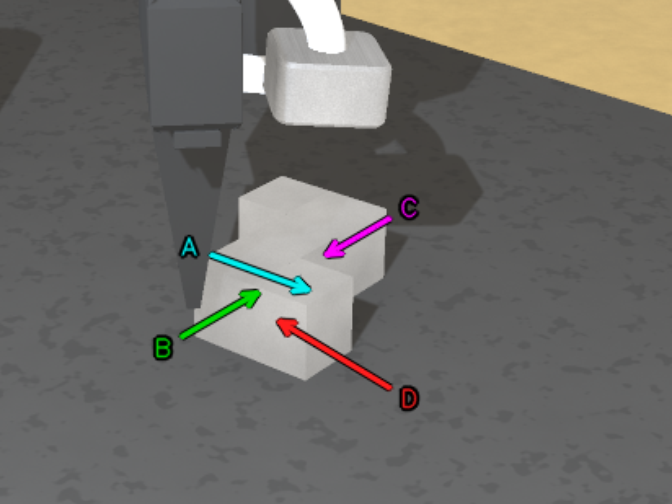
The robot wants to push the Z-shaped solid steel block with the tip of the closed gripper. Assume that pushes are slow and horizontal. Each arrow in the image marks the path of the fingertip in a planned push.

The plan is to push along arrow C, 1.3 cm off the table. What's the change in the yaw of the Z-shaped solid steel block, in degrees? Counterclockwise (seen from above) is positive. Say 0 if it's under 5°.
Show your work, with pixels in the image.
The push goes from [389, 218] to [327, 254].
In the image, it goes mostly left.
The center of mass is at [292, 271]. Projected to the push's height, it's at [292, 277].
The push's line passes through the center of mass.
Pushing left, through the center of mass, slides it with almost no turn.
Answer: 0
